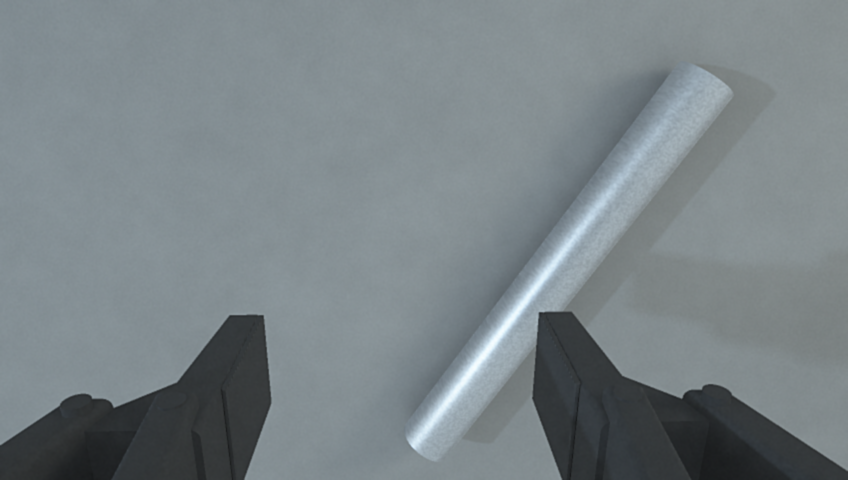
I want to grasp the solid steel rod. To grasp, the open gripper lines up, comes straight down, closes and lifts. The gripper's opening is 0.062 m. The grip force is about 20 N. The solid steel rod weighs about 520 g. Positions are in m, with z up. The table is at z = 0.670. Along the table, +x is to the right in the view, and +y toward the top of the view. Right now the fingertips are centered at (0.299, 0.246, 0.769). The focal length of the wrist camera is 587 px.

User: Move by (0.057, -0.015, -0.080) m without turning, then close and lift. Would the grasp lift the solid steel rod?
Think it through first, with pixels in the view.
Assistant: Open fingertips: (473, 282) and (638, 280)
Their height above the table: 0.019 m
Way in: clear.
The fingers overlap it by 0.003 m from their tips.
They meet a corner or a slope.
That's too steep for friction to hold.
Answer: No

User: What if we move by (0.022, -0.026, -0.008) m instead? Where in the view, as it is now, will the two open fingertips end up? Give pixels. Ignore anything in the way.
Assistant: (370, 429) and (607, 425)

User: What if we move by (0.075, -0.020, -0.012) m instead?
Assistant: (570, 398) and (798, 394)

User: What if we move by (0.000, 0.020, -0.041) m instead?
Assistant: (292, 225) and (508, 224)
